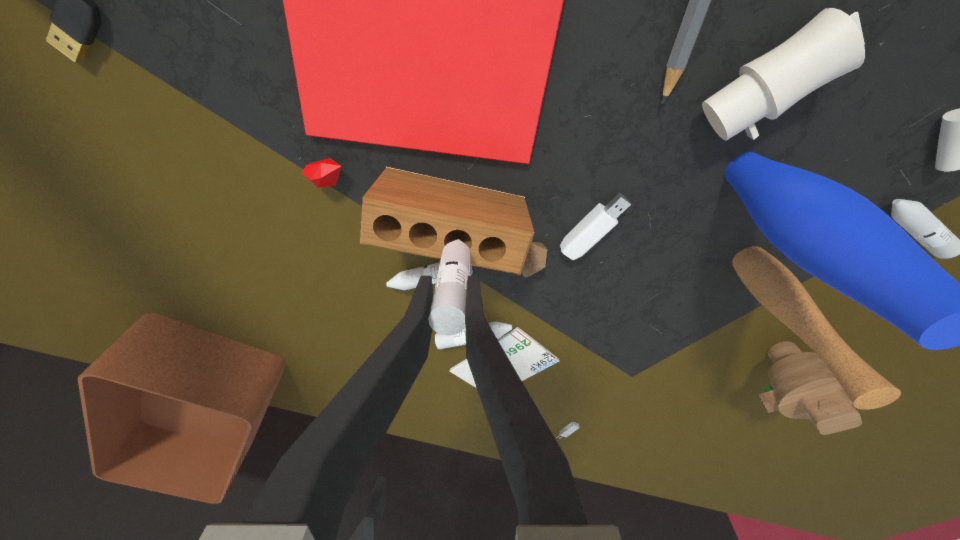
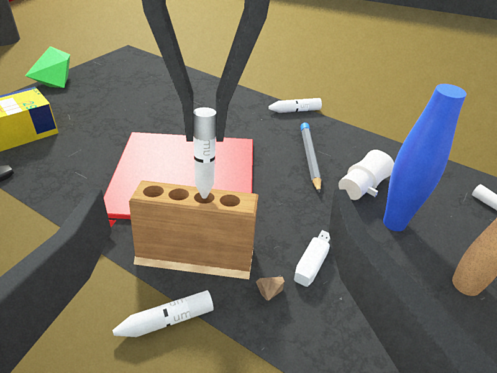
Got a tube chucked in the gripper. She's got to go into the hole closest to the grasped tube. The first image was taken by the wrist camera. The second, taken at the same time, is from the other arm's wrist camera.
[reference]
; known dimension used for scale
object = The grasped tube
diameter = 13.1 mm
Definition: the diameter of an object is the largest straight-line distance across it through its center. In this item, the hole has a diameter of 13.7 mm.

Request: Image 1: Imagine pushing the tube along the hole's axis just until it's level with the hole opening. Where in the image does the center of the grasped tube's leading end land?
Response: (458, 242)
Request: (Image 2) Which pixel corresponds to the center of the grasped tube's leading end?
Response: (204, 197)
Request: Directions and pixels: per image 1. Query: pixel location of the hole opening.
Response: (458, 242)
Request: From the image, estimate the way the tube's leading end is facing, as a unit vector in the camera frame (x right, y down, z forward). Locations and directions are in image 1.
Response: [0.01, -0.51, 0.86]
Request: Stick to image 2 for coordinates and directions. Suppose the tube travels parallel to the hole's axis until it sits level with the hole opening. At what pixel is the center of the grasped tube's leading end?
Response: (204, 197)
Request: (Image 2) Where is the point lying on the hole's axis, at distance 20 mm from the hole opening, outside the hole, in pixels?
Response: (204, 171)
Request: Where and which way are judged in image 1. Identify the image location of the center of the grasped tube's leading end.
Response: (458, 242)
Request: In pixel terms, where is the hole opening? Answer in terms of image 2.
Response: (204, 197)
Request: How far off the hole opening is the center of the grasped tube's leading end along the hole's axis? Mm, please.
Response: 0.2 mm
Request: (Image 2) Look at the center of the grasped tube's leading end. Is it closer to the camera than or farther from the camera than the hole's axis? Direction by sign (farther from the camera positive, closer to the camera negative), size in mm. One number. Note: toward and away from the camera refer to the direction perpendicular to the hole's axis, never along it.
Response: 0.0
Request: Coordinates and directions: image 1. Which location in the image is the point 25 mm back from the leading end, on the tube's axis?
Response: (454, 268)
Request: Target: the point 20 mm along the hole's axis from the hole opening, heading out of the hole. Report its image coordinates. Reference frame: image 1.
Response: (455, 262)
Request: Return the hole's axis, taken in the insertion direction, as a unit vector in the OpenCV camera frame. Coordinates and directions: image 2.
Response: [-0.07, 0.83, 0.55]
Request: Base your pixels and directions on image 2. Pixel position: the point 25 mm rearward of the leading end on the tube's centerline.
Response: (204, 164)
